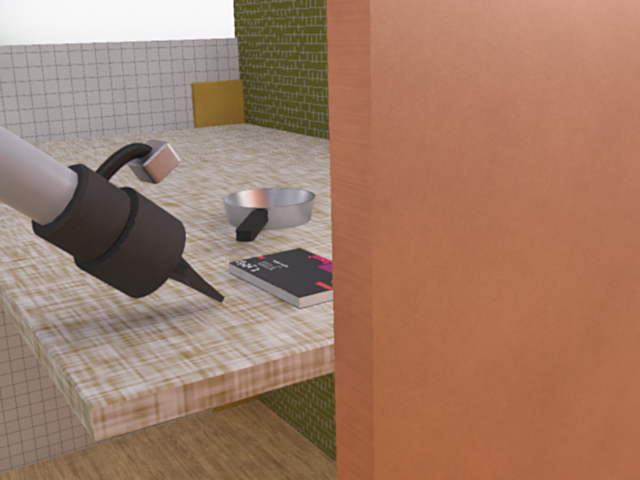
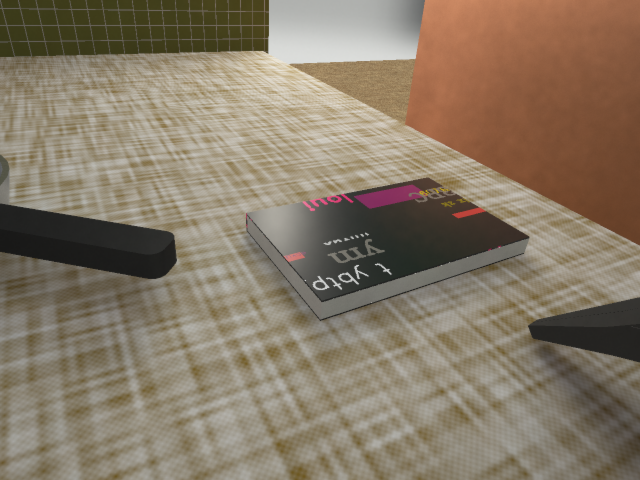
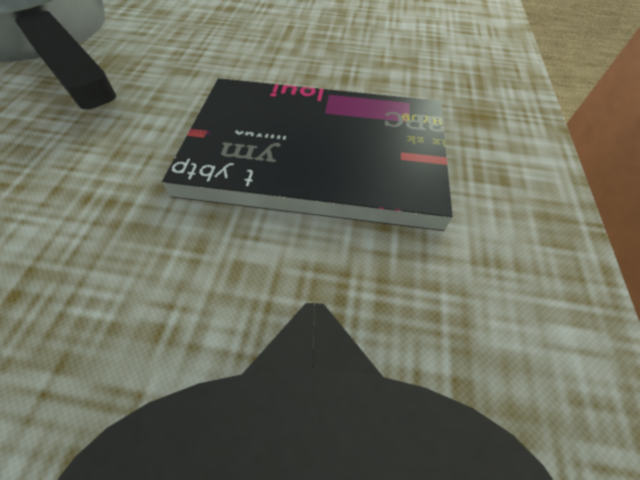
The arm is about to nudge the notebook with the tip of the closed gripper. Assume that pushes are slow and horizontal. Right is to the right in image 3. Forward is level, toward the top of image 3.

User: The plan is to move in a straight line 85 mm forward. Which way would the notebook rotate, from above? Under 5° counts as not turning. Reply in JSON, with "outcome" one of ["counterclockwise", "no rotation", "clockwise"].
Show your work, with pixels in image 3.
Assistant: The push goes from (314, 308) to (315, 166).
In image 3, it goes mostly up.
The center of mass is at (316, 145).
The push's line passes through the center of mass.
Pushing up, through the center of mass, slides it with almost no turn.
Answer: {"outcome": "no rotation"}
